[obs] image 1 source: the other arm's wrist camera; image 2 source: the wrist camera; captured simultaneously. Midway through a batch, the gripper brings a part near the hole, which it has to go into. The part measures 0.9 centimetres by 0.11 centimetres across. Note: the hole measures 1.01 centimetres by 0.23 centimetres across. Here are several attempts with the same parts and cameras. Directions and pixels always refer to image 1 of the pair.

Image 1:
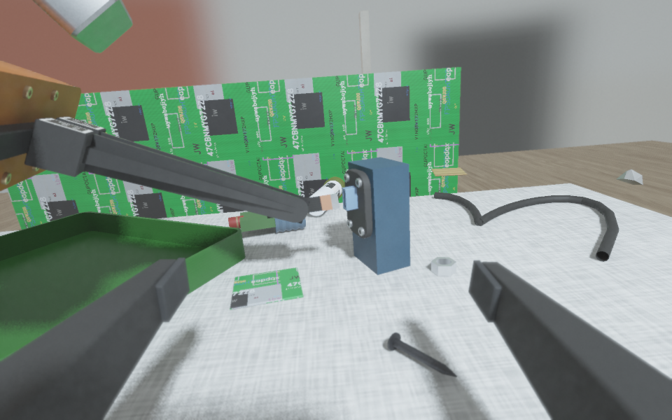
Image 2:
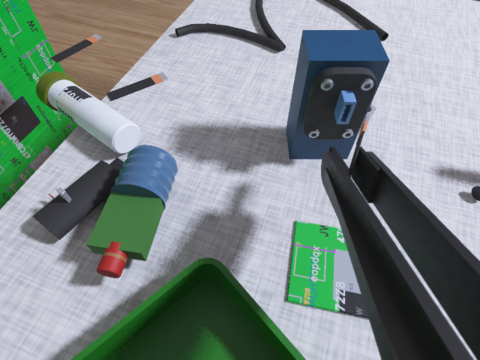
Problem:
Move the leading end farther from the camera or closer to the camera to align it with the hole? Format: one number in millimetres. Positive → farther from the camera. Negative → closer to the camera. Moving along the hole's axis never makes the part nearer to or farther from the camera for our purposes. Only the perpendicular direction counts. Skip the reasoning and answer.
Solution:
6.7

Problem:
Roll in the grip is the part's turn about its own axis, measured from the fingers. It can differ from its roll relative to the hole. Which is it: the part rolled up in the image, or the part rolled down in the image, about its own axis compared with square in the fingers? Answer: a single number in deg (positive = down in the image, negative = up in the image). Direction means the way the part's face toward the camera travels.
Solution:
-1

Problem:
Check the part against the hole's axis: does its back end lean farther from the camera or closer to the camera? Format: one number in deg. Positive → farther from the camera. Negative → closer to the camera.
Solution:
24
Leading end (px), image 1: (338, 200)

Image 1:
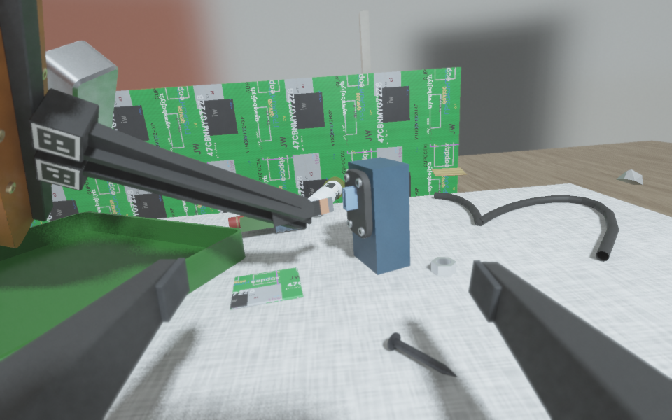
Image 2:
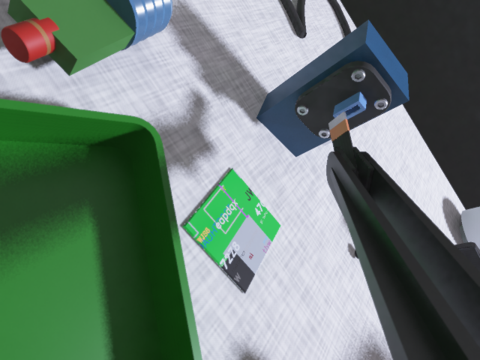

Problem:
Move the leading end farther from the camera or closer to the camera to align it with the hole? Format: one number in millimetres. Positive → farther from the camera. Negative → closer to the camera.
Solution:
-4.5

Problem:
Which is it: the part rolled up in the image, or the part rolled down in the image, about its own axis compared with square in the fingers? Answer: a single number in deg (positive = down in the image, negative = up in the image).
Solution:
31

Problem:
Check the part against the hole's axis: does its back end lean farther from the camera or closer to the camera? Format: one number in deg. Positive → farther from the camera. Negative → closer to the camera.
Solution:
-21
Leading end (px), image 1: (332, 204)

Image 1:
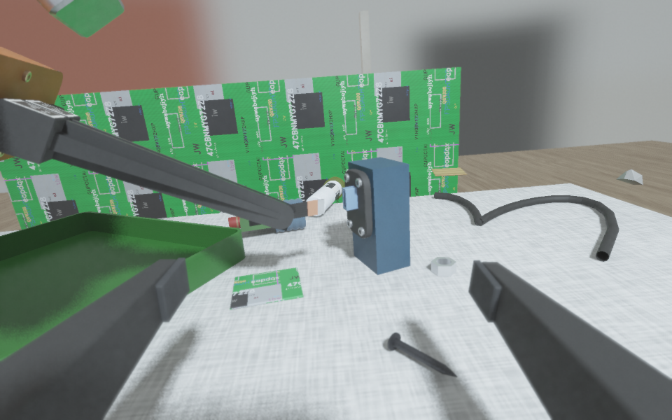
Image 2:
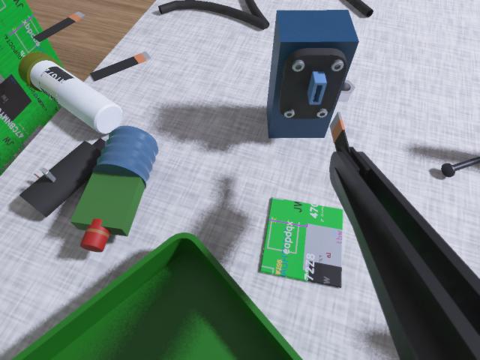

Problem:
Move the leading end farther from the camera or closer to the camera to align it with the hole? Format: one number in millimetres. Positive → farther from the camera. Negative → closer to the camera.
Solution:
5.0

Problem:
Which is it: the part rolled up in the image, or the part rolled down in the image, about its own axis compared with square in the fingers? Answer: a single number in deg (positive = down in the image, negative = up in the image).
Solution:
9

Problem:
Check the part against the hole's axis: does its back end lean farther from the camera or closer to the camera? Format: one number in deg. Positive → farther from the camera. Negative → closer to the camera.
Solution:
-1
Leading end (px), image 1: (323, 206)

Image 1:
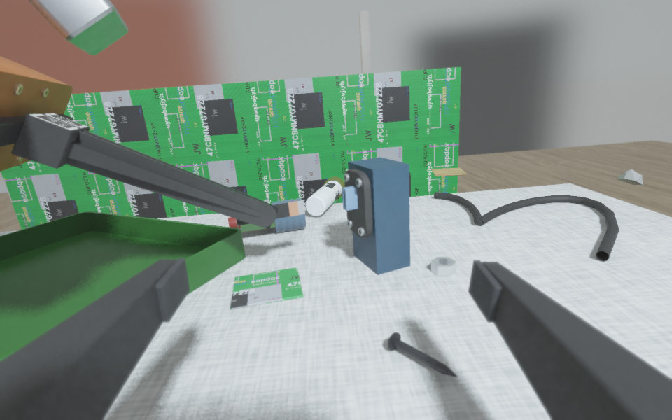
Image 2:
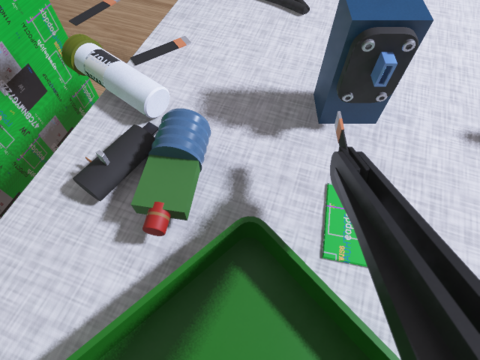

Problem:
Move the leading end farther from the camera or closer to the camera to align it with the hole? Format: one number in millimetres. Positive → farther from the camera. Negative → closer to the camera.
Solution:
-23.7

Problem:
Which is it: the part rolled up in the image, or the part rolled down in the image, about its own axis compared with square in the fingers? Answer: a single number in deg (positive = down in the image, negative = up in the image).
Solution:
-6

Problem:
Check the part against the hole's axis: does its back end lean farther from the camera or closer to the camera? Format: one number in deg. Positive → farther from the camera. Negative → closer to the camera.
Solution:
0
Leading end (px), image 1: (304, 206)
